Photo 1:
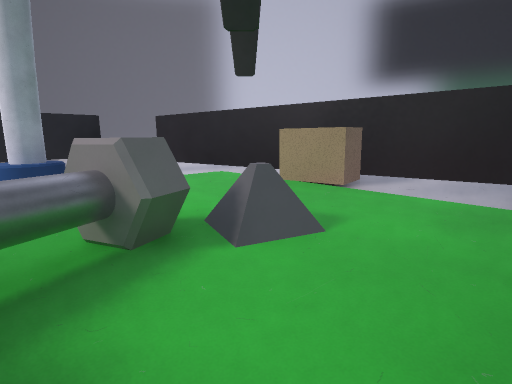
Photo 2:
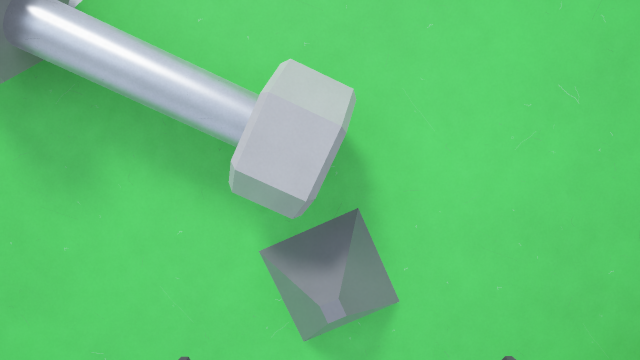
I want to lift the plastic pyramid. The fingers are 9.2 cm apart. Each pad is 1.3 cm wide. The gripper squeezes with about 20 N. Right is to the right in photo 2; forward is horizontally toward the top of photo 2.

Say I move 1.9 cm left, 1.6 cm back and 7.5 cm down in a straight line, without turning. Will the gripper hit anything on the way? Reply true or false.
false
